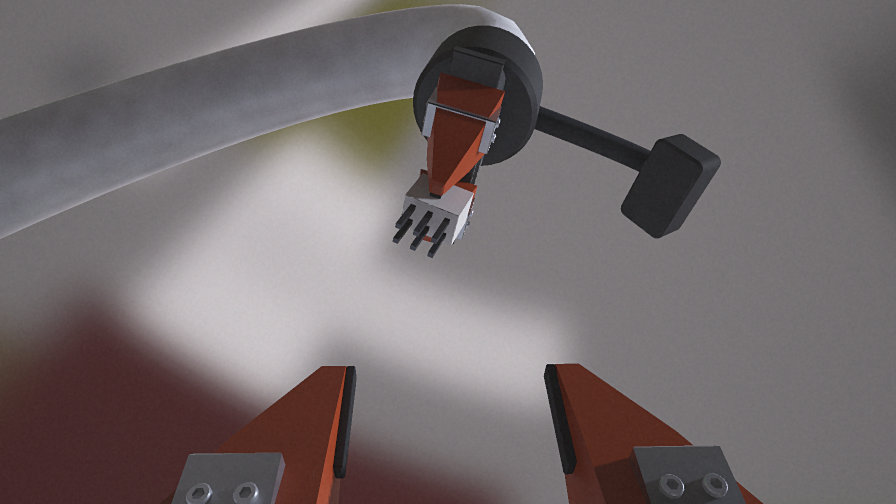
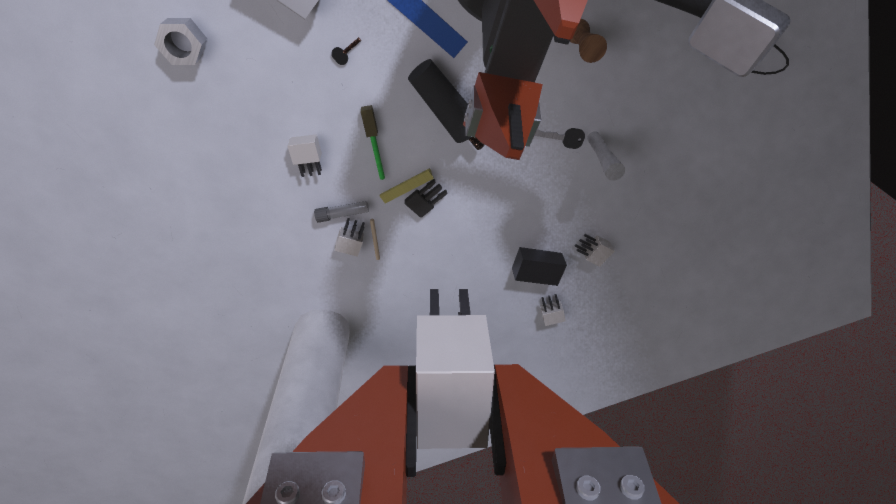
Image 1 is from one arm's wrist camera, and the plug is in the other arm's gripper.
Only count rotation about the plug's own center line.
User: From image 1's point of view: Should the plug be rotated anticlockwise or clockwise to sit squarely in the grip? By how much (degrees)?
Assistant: 0°
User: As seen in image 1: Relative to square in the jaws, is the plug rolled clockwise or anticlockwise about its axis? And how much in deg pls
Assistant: 0°
